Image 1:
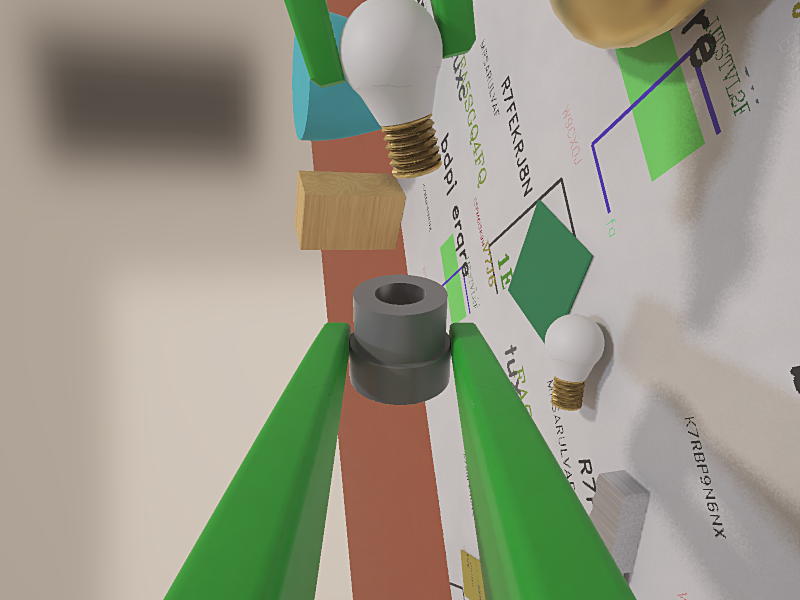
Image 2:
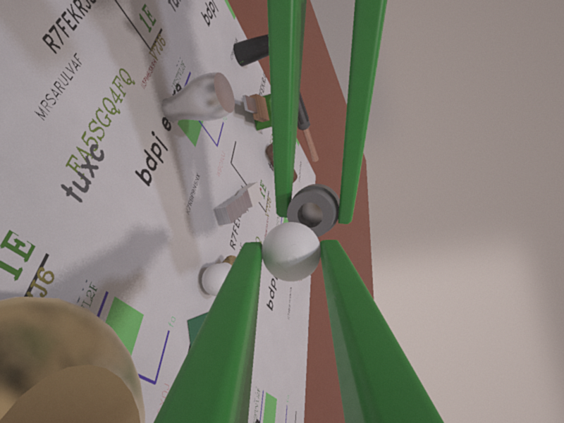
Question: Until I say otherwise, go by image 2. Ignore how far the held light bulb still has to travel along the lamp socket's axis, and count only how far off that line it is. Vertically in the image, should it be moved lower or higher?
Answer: Higher

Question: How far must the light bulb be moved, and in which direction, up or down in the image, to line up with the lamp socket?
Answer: 4.0 mm up

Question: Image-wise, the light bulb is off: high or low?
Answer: Low

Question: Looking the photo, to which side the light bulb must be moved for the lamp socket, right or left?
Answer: Right

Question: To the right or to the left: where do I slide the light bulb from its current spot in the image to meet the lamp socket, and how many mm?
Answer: To the right, 4.1 mm

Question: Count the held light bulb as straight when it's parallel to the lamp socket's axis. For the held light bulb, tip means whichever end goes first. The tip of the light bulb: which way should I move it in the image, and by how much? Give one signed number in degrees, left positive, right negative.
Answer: -14°
